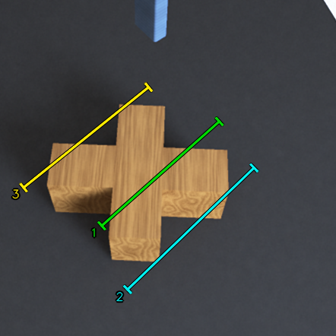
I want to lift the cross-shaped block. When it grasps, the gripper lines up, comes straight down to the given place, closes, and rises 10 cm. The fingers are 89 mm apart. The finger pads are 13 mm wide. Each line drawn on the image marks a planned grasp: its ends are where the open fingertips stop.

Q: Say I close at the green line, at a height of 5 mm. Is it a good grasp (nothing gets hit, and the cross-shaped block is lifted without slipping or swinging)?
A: Yes
